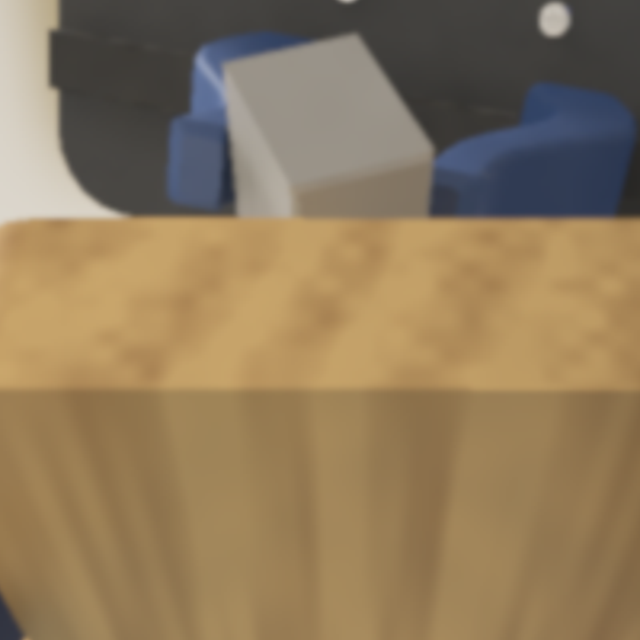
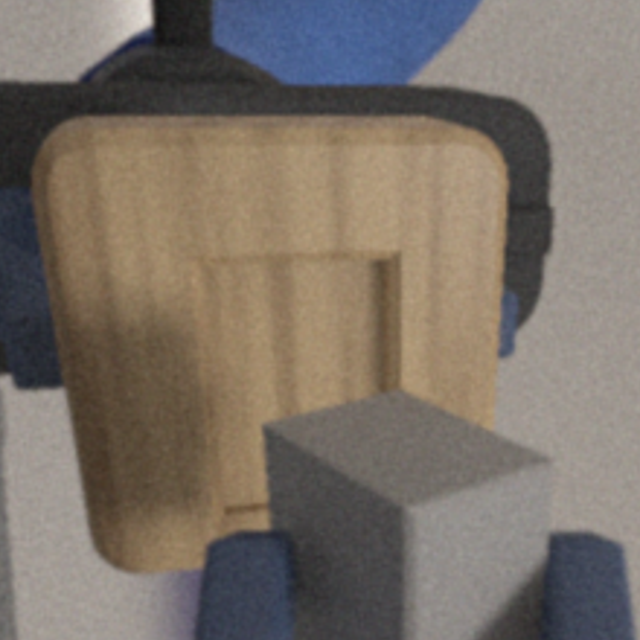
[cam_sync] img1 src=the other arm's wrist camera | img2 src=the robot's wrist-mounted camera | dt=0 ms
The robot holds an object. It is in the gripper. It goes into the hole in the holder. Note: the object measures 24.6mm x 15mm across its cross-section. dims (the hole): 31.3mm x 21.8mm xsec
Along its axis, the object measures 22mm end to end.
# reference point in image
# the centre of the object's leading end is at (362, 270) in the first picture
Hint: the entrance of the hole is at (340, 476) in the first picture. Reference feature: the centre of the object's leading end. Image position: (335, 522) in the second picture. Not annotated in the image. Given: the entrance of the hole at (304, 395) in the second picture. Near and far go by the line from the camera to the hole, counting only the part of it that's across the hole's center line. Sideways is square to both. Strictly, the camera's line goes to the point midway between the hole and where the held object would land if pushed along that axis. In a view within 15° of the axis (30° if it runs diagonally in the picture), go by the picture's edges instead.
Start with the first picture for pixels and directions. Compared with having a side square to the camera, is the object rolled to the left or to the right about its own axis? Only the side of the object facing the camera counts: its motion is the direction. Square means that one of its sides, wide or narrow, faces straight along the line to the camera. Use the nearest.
right

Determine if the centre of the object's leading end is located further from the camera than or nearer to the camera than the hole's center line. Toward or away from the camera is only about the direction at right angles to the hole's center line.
further

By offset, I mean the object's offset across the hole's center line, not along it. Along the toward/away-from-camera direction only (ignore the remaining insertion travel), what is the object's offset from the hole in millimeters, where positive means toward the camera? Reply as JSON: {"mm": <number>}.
{"mm": -2.8}

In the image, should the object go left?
Yes

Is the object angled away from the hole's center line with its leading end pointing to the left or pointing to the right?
right

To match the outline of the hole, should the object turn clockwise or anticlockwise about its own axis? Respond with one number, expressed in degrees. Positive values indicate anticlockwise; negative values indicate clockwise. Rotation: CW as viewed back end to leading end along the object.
-1
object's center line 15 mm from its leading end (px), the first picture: (313, 182)
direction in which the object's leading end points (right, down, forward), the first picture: [0.37, 0.80, -0.48]
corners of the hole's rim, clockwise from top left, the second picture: (201, 268), (390, 261), (390, 501), (224, 519)
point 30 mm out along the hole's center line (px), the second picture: (358, 497)
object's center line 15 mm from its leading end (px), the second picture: (430, 586)
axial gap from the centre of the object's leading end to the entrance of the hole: 29.3 mm
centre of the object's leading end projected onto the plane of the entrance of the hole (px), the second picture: (287, 418)
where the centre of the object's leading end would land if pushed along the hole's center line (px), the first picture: (364, 495)
